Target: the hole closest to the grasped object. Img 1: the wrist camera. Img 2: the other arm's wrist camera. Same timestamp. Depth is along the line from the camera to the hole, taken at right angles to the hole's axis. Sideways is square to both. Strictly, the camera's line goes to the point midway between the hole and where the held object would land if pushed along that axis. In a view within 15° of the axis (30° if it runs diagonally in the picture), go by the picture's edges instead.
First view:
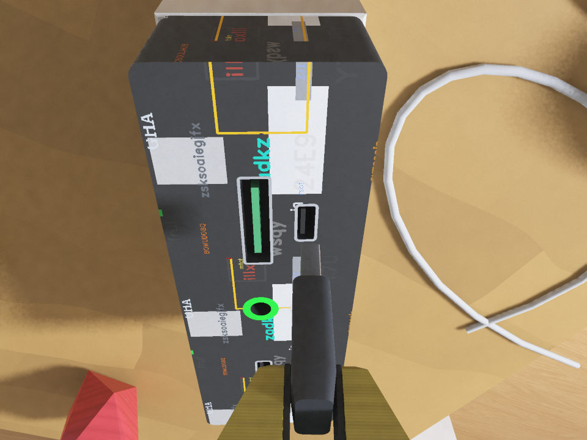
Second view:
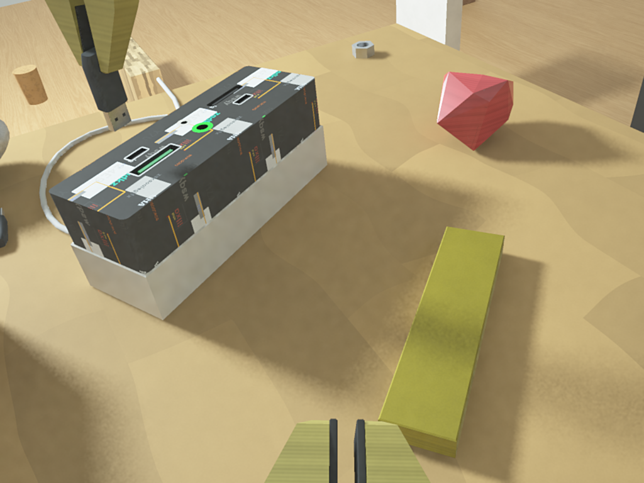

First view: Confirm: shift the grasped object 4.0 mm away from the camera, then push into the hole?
Not yet. Tilt the grasped object's rear end 2.7° right and 2.1° away from the camera, pivoting on its tip. Then make that move, and slide it straight in.
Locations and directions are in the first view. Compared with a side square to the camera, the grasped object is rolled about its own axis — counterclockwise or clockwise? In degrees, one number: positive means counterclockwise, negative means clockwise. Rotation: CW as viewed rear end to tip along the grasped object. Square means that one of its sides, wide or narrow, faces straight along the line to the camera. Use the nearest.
-2.9
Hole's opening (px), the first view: [306, 223]
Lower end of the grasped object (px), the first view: [309, 261]
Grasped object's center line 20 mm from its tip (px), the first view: [311, 325]
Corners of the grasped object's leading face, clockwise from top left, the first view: [301, 243], [319, 243], [317, 278], [300, 278]
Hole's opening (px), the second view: [136, 153]
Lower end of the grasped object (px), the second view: [120, 125]
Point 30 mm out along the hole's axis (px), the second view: [119, 103]
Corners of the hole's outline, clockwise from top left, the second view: [125, 158], [141, 147], [148, 149], [131, 160]
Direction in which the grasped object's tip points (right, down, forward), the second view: [0.07, 0.74, 0.67]
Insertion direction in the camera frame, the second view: [0.10, 0.77, 0.63]
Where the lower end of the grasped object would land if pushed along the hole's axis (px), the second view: [131, 157]
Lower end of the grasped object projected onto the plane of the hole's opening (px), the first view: [305, 212]
